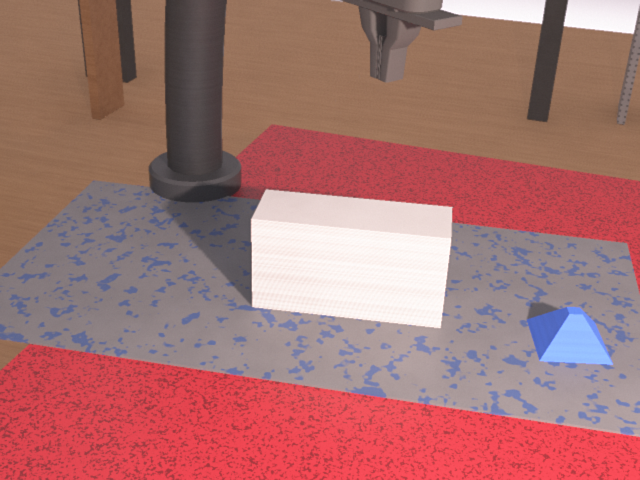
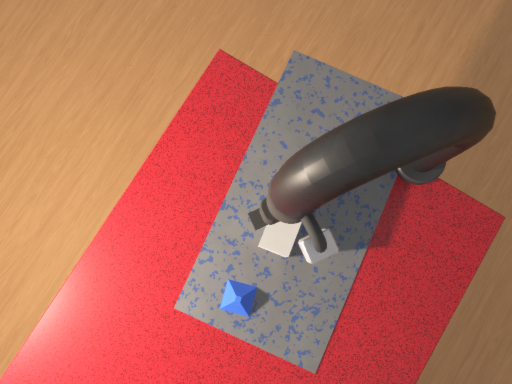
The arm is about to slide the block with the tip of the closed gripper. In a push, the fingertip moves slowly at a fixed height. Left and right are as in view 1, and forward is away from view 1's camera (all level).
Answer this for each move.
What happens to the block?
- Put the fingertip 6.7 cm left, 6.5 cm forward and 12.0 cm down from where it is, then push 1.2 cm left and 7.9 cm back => It slides, and turns counterclockwise by about 40° (seen from above).
